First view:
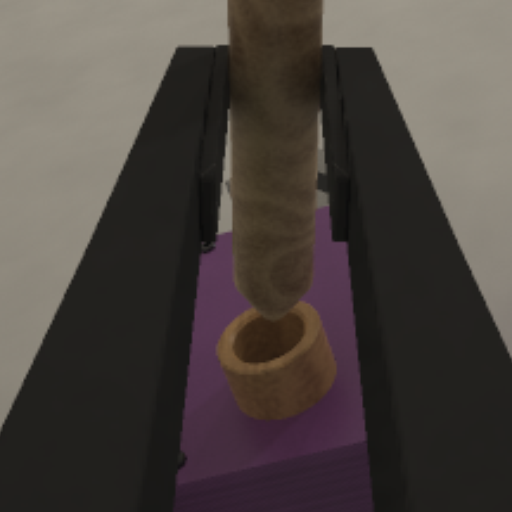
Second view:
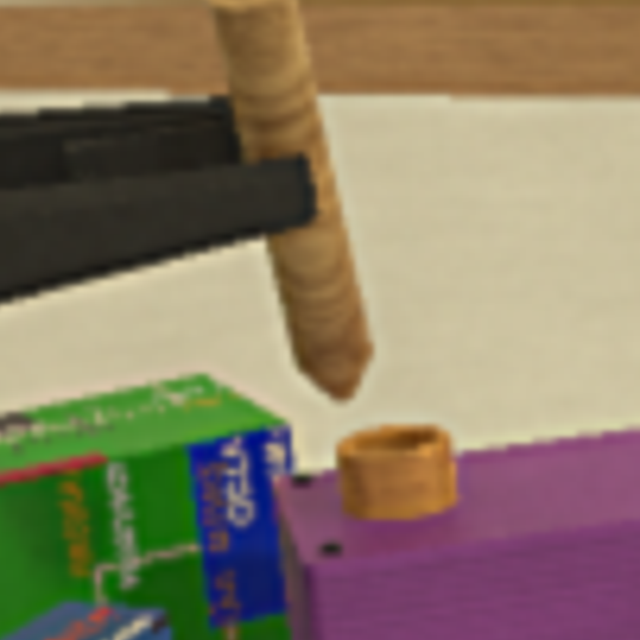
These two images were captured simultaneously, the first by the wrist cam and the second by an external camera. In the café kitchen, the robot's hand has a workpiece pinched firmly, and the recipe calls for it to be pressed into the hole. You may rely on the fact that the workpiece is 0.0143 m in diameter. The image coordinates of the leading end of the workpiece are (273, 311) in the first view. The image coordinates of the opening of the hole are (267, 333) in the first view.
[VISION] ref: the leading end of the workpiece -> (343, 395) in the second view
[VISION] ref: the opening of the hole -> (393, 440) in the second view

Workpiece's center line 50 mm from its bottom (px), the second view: (288, 157)
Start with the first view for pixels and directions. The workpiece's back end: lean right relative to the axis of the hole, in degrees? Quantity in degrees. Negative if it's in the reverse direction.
15
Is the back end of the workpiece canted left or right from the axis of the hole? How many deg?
Right, 15°
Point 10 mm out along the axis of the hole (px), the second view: (387, 387)
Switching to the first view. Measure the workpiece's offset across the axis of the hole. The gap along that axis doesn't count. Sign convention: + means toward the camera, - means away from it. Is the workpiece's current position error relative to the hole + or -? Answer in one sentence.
The error is +.
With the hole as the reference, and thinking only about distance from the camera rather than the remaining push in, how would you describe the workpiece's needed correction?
Further from the camera
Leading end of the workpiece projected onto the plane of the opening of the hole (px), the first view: (290, 357)
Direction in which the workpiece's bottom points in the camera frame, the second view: [0.12, 0.78, 0.61]
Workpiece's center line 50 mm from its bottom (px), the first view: (274, 77)
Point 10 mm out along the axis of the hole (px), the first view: (251, 293)
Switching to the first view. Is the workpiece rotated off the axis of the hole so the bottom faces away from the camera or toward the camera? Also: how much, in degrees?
Away, 12°
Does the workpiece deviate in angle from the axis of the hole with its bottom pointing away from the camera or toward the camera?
Away
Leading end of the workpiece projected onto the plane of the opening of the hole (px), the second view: (349, 453)
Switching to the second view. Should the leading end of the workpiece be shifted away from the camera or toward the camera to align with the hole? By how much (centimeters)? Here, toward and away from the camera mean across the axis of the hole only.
Away, 0.6 cm
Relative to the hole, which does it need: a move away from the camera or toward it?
away
